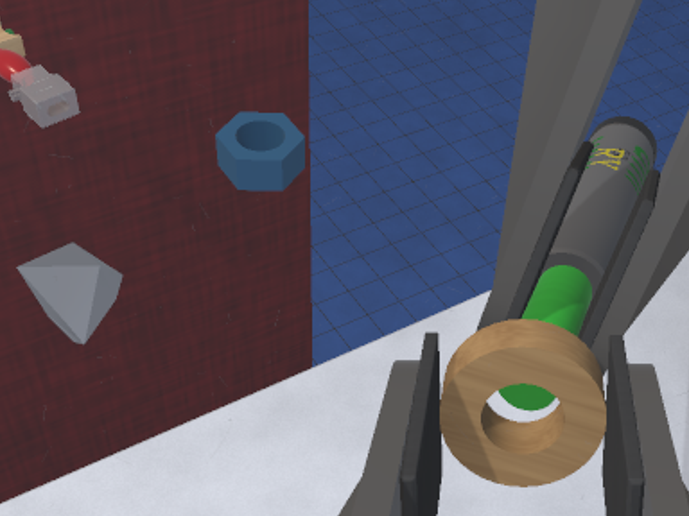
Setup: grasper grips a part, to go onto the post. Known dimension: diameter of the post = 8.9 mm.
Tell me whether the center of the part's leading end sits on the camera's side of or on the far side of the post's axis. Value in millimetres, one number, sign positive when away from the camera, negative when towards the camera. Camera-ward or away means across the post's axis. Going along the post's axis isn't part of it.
-0.5
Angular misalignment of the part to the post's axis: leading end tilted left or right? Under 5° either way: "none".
left
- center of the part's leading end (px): (523, 388)
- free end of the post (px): (526, 383)
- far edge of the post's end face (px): (516, 407)
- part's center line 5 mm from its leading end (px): (523, 408)
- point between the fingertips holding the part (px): (523, 404)
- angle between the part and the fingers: 0.1°
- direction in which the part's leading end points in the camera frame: [0.01, -0.47, 0.88]
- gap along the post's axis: 2.2 mm
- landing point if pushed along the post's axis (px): (526, 379)
